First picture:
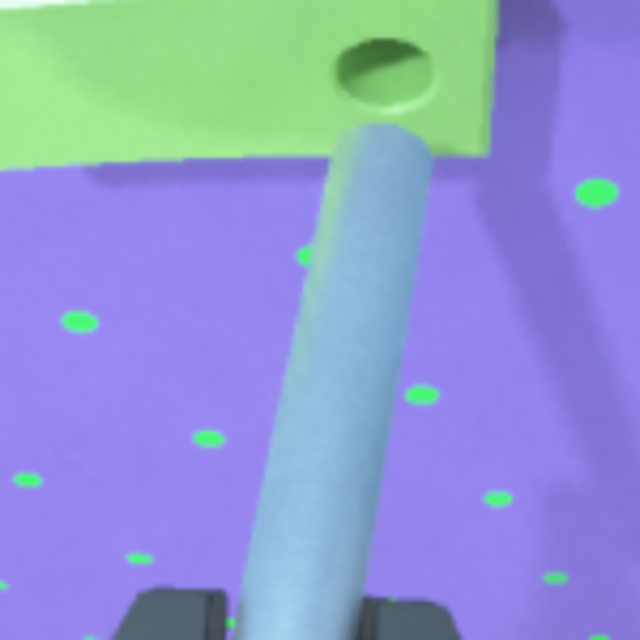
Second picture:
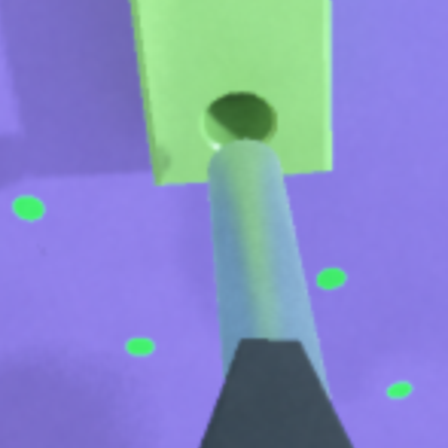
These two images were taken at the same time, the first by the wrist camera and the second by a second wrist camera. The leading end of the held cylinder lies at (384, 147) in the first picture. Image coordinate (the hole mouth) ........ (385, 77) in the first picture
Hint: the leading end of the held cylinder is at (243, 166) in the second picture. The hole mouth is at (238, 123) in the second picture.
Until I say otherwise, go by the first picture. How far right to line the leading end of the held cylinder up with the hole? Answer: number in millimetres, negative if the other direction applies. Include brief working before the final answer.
Leading end at (384, 147), hole at (385, 77)
Gap along the axis ≈ 11.1 mm
Pushed straight in, it lands at (385, 77)
Its miss has a component of 0.2 px right
Scale that way ≈ 8.82 px/mm
Offset = 0.2 / 8.82 = 0.0 mm
Final answer: 0.0

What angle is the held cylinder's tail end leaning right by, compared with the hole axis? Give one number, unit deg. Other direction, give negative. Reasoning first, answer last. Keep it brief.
Leading end at (384, 147)
50 mm back along its center line: (309, 556)
If it were straight, that would be at (377, 563)
The difference has a component of 68.3 px left
At about 11.09 px/mm, that's 68.3 / 11.09 = 6.2 mm
Its tail end leans asin(6.2 / 50) = 7° that way, so its leading end points right
Final answer: -7

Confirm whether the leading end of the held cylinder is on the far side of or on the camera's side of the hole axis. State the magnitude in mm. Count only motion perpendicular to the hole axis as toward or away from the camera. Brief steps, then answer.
The first picture: leading end at (384, 147), hole at (385, 77)
The second picture: leading end at (243, 166), hole at (238, 123)
Let g be the gap along the axis, d the offset away from the first picture's camera, and s the offset to the right in the first picture
s ≈ 0.0 mm
In the first picture it looks 7.8 mm out along the axis: 0.7 g + 0.71 d = 7.8
In the second picture it looks 0.0 mm across the axis (right is positive): -1.0 d - 0.06 s = 0.0
Solving: g = 11.1 mm, d = 0.0 mm
Final answer: 0.0 mm
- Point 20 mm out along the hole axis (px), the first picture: (383, 208)
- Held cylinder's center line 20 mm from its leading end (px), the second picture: (254, 242)
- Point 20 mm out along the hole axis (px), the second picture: (247, 203)
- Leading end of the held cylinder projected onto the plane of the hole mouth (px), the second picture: (238, 123)
